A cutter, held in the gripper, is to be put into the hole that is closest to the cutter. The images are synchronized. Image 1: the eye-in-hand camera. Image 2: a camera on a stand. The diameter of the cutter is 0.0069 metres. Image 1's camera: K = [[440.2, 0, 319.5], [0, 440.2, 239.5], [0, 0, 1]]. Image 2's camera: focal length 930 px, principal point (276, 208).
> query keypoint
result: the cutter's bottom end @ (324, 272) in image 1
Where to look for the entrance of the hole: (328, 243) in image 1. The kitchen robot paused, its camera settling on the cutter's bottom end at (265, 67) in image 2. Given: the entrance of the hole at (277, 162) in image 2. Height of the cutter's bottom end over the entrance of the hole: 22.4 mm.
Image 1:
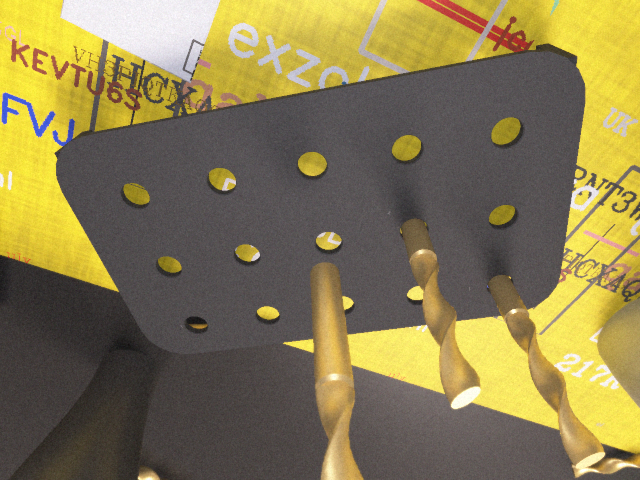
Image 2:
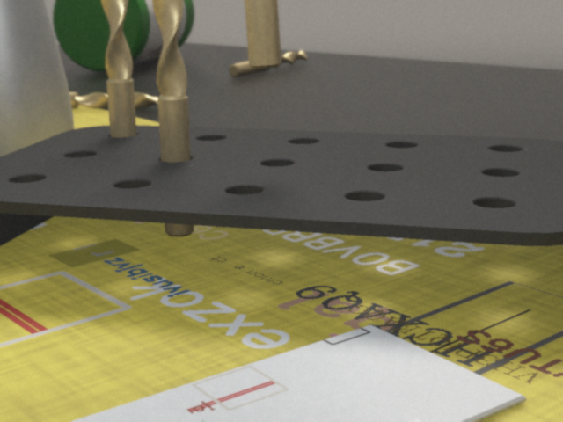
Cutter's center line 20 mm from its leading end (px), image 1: (330, 334)
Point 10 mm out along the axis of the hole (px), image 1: (328, 264)
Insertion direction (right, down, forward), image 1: [0.01, -0.56, 0.83]
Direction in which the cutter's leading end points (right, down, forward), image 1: [-0.05, -0.57, 0.82]
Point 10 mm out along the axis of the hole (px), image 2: (276, 118)
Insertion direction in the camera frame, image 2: [0.02, 0.96, 0.27]
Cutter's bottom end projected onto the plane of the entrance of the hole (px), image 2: (267, 169)
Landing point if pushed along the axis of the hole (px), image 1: (324, 223)
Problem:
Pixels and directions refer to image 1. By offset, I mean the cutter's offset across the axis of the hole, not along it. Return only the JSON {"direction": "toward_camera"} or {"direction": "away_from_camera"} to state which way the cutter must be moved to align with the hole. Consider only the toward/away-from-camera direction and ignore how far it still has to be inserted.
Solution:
{"direction": "away_from_camera"}
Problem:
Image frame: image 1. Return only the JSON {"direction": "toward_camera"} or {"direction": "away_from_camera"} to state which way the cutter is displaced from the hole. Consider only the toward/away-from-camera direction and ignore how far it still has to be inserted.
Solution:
{"direction": "toward_camera"}
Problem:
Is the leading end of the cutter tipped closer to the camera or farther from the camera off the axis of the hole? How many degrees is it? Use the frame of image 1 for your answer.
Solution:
1° closer
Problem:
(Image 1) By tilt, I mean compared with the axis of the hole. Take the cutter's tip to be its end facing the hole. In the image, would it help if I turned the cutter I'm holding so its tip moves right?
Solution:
Yes
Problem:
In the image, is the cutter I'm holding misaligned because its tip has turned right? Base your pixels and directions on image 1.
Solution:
No
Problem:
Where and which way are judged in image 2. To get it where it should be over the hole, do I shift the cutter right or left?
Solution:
right
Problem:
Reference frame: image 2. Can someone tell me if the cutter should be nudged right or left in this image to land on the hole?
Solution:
It should be nudged right.
